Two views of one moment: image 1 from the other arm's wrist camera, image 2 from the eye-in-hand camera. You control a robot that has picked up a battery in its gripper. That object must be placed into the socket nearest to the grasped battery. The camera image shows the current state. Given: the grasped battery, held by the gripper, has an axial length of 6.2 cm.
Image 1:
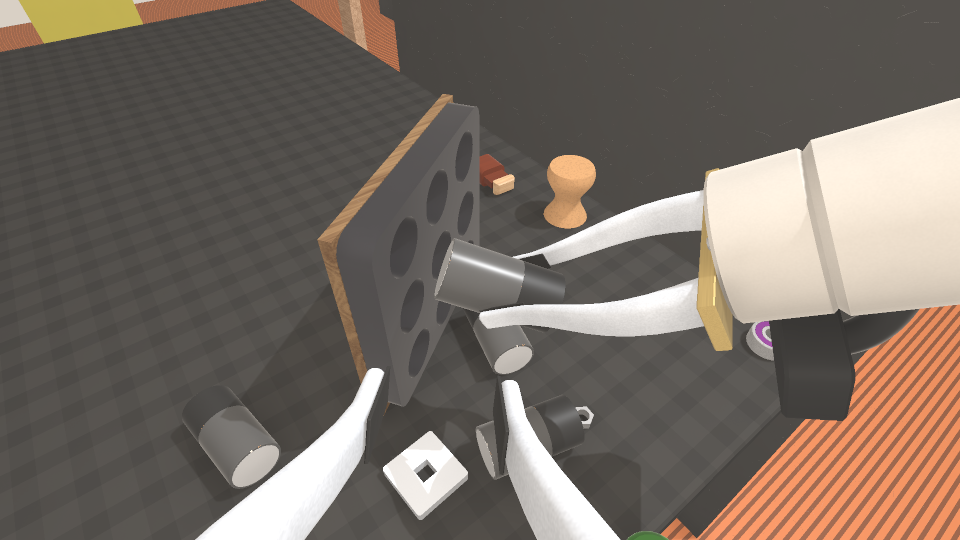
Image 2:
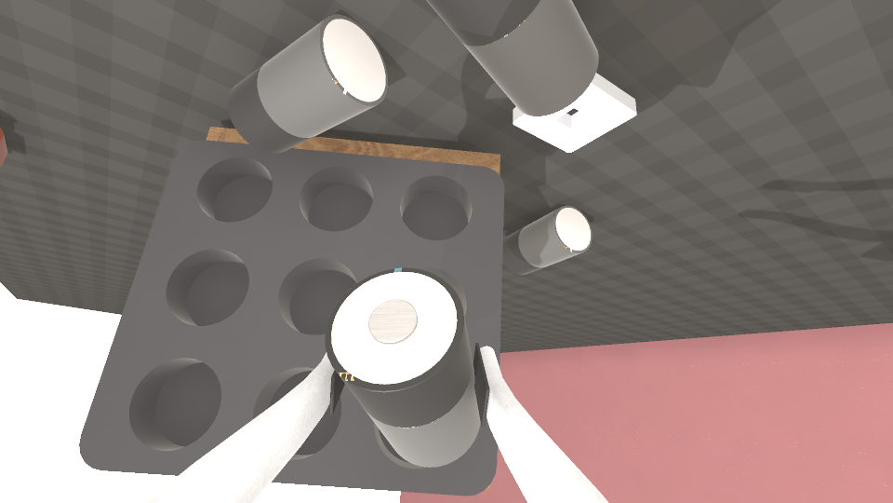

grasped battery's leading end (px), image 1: [443, 268]
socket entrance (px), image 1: [404, 247]
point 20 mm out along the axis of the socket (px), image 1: [439, 255]
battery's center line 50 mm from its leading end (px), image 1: [533, 296]
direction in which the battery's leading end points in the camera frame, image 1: [-0.94, -0.30, -0.16]
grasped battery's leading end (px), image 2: [433, 415]
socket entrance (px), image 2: [417, 420]
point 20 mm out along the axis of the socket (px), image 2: [417, 422]
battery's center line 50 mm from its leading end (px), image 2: [403, 345]
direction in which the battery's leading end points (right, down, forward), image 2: [0.13, 0.64, 0.76]
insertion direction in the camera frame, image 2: [-0.06, 0.34, 0.94]
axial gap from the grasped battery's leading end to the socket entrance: 24.1 mm
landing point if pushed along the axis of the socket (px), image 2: [431, 414]
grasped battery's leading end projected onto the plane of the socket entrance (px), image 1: [400, 258]
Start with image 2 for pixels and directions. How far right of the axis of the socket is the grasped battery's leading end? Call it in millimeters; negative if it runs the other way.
+5.4
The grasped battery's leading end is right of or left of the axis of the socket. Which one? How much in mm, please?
right, 5.4 mm
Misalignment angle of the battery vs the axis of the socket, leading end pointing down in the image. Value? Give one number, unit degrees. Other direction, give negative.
+20
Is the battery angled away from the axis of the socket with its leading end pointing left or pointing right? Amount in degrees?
right, 10°
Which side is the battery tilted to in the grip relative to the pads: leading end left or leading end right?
right
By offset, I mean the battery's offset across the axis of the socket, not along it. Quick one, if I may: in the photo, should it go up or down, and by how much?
Down, 2.5 mm
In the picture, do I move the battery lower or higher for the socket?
Move it lower in the picture.
